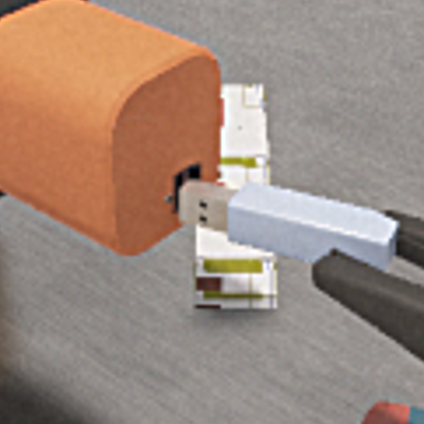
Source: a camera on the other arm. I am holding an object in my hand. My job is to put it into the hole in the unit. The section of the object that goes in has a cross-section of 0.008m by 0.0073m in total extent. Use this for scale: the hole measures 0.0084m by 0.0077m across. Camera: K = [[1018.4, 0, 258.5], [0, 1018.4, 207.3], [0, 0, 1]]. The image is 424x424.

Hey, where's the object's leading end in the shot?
(186, 197)

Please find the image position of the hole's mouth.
(188, 185)

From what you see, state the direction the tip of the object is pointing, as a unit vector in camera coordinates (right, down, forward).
[-0.93, -0.23, 0.30]

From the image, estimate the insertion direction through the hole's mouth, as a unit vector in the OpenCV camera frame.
[-0.80, -0.37, 0.48]

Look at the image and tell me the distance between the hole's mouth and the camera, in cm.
22.5 cm

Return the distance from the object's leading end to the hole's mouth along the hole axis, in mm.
3 mm

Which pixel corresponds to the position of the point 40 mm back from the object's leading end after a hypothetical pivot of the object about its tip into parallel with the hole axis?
(340, 272)

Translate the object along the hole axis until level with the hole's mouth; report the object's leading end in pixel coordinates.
(176, 193)

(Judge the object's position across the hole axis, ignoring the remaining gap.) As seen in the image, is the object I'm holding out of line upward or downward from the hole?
downward

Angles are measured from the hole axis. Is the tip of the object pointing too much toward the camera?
Yes

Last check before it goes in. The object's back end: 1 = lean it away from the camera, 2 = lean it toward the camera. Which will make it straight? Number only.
2

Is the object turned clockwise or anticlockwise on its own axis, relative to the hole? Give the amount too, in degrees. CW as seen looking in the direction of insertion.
Unclear from this view: probably between 18° clockwise and 24° anticlockwise. I'd look again from closer, or from another side.

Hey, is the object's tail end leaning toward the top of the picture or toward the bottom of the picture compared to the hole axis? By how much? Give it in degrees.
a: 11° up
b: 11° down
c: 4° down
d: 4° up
a

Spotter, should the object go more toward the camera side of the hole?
No

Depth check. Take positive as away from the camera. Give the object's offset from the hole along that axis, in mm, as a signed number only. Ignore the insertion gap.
-3
